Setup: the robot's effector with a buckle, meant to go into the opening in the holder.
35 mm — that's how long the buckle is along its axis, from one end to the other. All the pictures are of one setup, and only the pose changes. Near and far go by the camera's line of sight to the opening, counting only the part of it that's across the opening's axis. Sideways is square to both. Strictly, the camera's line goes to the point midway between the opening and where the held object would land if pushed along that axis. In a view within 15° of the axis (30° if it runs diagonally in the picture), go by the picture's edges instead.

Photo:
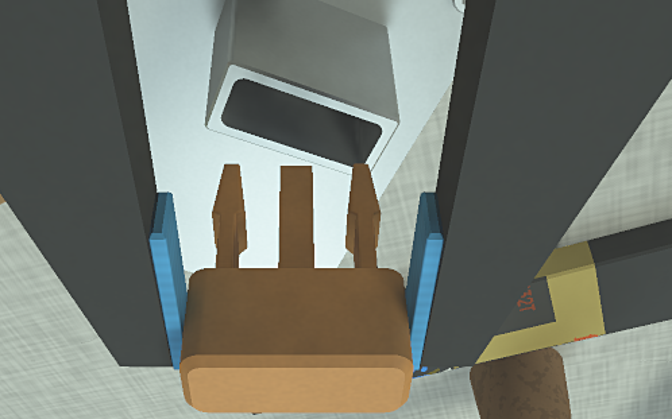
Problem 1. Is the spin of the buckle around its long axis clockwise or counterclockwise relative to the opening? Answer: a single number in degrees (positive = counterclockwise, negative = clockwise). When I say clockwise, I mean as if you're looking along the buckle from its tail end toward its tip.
22

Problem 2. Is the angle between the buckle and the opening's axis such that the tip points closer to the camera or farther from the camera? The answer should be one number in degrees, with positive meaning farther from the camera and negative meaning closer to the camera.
0

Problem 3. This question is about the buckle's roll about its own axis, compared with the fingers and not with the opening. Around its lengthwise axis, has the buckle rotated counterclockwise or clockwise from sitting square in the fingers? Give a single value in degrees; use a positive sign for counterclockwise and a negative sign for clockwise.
0

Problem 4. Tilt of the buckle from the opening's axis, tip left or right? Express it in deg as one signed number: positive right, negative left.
0

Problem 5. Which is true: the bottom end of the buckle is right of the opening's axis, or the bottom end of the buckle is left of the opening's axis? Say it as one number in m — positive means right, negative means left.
-0.0009

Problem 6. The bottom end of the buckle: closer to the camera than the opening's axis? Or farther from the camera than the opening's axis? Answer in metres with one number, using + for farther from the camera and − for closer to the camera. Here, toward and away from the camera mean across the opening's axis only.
0.0022
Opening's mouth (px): (302, 125)

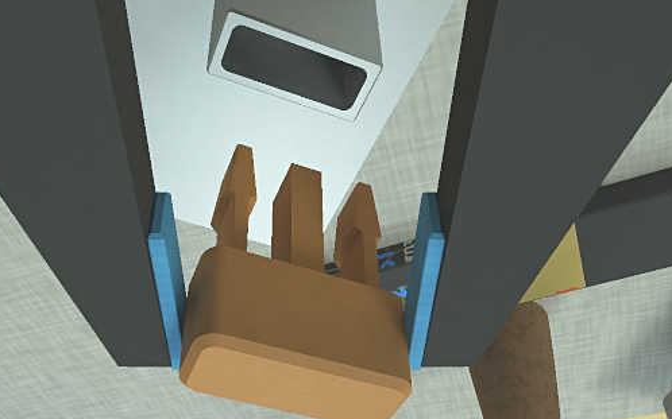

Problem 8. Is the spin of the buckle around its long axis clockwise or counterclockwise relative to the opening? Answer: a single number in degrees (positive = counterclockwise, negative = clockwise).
0

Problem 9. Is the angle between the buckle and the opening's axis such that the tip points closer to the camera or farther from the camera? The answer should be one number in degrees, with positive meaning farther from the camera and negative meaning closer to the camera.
0

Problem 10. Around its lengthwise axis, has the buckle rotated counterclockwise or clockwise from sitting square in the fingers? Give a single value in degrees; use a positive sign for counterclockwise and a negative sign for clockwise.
-21

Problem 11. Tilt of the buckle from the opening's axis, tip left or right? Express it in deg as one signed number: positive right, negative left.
0

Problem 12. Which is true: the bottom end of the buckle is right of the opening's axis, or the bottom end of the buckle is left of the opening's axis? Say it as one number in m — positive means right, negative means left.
0.0003

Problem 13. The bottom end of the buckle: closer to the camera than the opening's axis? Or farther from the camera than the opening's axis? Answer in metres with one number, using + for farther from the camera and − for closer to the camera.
0.0001
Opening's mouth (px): (294, 69)

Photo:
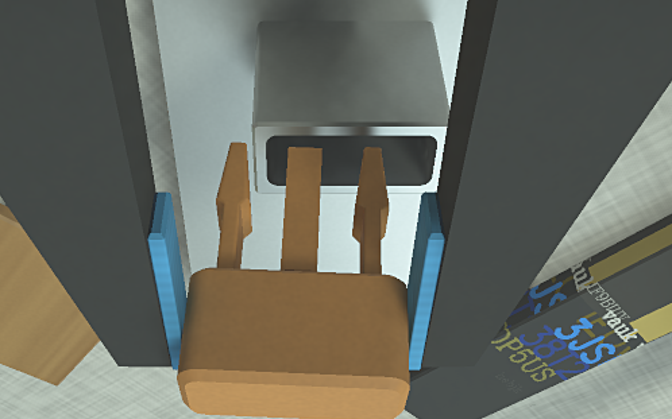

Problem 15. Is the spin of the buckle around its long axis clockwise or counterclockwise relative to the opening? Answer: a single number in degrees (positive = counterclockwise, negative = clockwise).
0

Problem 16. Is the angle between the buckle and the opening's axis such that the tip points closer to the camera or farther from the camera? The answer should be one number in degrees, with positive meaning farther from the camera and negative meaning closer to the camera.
-9

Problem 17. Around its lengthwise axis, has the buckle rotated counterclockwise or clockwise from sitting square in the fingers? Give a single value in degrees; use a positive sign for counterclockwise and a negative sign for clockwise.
0

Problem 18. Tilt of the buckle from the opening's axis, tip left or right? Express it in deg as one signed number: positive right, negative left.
3

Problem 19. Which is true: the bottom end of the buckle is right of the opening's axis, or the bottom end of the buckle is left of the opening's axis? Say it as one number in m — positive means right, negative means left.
-0.0061

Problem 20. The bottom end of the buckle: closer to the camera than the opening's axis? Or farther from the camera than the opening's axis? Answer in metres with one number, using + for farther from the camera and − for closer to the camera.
-0.0007
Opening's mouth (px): (350, 161)

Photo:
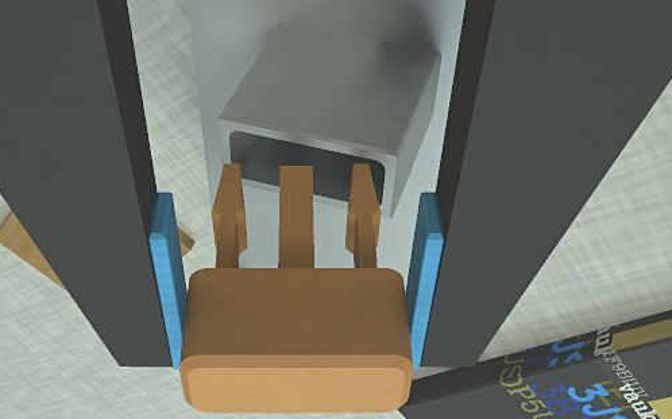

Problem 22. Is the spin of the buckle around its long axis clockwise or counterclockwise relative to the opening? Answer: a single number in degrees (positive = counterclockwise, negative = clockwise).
0

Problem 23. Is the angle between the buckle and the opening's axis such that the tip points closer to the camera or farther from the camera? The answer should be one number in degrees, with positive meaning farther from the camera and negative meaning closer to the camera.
8

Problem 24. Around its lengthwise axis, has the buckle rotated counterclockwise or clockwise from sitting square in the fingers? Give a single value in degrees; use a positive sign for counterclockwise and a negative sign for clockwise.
0

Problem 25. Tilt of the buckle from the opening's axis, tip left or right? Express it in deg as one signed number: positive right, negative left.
-17

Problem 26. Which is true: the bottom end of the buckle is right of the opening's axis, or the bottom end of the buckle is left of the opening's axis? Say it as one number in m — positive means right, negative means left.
-0.0002

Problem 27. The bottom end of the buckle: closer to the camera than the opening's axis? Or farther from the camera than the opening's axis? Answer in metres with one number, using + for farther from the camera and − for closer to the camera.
0.0002
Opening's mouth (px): (305, 169)

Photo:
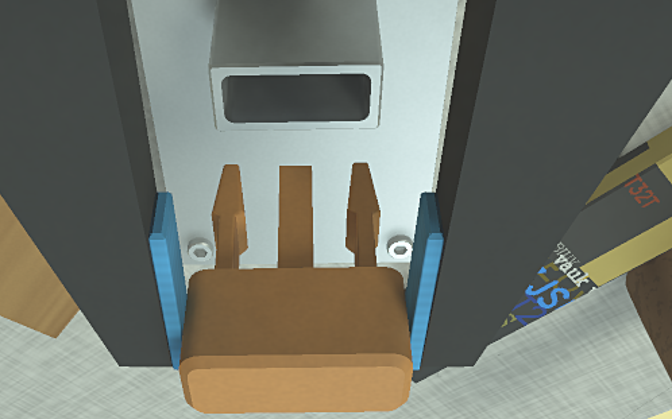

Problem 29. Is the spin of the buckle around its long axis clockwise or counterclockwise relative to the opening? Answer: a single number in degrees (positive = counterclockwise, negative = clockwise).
0

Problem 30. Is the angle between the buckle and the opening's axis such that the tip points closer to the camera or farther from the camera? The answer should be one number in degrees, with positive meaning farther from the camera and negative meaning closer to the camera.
0

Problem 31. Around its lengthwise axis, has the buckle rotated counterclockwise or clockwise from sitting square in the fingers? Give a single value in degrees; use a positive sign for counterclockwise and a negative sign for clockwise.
1

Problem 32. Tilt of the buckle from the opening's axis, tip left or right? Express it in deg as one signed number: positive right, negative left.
0

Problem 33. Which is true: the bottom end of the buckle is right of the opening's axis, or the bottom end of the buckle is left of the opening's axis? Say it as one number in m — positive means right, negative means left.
0.0000

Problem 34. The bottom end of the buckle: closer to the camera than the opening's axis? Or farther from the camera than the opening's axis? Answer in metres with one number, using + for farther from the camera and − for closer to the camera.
0.0000
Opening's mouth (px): (296, 98)

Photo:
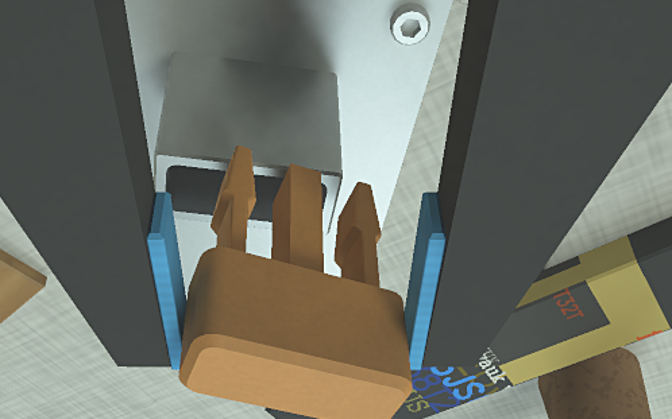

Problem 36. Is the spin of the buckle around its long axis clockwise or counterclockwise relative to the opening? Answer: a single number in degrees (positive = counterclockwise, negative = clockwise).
-12

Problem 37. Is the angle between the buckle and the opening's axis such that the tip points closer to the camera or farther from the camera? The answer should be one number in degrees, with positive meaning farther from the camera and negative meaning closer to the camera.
0

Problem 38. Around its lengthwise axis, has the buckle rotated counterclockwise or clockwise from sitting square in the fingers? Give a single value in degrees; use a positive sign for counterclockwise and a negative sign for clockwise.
-20

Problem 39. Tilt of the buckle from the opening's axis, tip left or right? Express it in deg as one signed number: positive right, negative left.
0

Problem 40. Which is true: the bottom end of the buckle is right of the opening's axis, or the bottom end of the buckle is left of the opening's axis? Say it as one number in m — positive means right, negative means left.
0.0071

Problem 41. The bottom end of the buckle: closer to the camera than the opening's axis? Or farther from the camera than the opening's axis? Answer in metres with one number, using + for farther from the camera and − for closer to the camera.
-0.0036
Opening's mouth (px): (245, 196)

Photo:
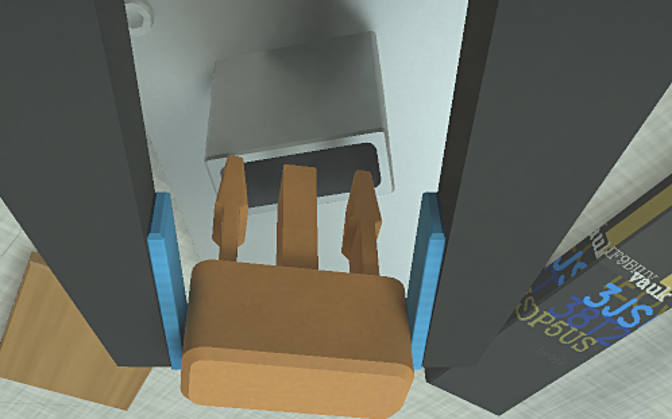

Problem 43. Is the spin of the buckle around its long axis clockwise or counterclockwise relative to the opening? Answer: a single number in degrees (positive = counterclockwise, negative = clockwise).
-19

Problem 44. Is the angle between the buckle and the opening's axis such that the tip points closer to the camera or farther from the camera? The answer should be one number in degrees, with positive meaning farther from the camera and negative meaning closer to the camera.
0

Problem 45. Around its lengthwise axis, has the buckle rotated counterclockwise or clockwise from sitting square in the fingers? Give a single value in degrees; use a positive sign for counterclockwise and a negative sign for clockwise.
-8

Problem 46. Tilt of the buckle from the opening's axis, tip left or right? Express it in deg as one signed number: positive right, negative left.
0

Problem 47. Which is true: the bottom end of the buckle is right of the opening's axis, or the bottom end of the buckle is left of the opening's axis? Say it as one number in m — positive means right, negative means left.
-0.0007

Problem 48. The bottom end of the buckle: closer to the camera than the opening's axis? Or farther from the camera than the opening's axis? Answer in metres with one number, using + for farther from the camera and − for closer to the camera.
-0.0029
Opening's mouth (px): (301, 177)

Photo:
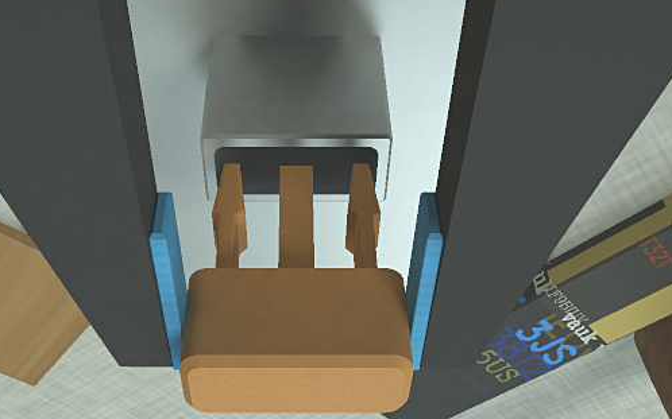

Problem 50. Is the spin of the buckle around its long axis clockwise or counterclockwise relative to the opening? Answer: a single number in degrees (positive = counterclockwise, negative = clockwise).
0

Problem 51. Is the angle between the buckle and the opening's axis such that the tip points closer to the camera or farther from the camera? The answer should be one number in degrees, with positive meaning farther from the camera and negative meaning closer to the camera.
0

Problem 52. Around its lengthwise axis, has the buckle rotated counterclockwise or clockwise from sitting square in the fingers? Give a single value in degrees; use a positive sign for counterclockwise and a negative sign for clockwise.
0

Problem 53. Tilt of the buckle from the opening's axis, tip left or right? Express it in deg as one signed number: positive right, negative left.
0

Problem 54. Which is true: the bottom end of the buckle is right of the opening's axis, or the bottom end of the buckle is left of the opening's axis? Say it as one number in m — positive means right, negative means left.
0.0000

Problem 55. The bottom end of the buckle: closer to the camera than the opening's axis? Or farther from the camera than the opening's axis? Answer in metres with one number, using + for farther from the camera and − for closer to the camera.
0.0000
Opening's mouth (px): (296, 171)
